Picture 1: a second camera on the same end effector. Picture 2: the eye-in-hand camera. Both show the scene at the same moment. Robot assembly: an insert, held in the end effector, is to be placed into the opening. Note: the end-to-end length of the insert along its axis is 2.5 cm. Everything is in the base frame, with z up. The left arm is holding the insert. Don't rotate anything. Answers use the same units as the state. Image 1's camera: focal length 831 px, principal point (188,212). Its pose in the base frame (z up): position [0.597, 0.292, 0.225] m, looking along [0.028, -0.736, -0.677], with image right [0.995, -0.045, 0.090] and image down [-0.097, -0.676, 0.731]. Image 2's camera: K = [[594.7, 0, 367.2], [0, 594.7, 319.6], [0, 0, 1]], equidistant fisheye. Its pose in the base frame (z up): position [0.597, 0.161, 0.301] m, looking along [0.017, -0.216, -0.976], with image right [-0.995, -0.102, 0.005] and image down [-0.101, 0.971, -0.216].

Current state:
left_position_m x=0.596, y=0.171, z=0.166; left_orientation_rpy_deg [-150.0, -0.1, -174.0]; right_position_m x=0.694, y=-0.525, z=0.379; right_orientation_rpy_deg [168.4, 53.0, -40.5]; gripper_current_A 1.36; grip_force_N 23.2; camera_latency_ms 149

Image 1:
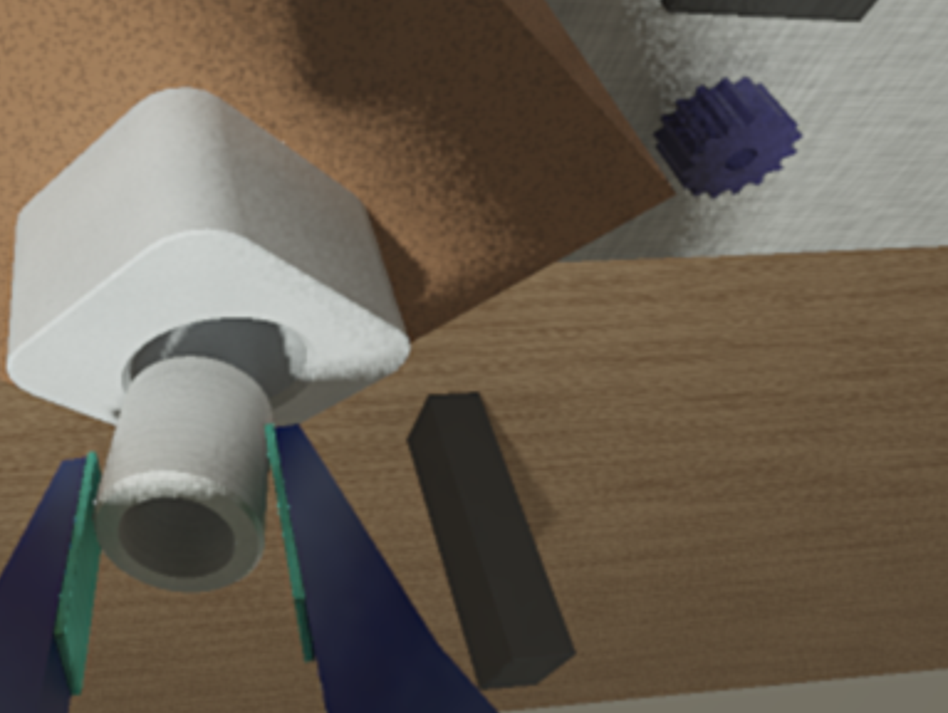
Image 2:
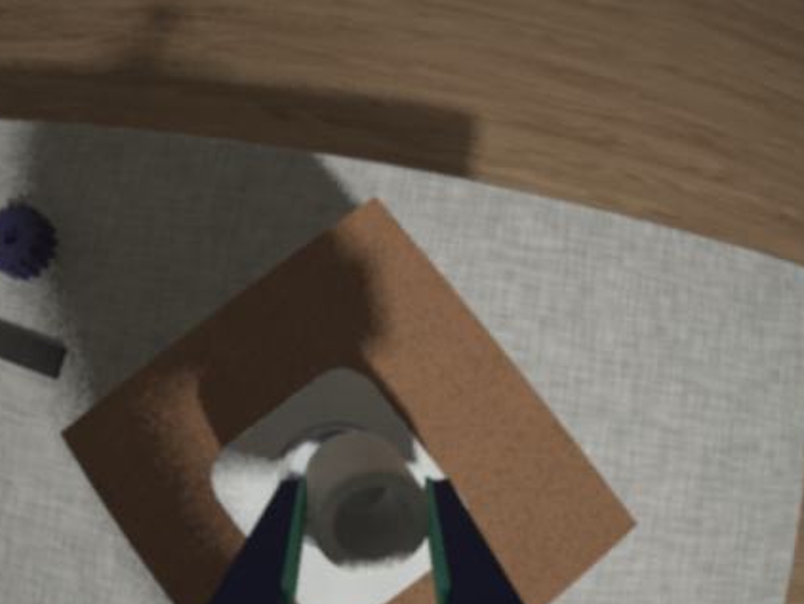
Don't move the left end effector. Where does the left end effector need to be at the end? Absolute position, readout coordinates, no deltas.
x=0.596, y=0.171, z=0.166
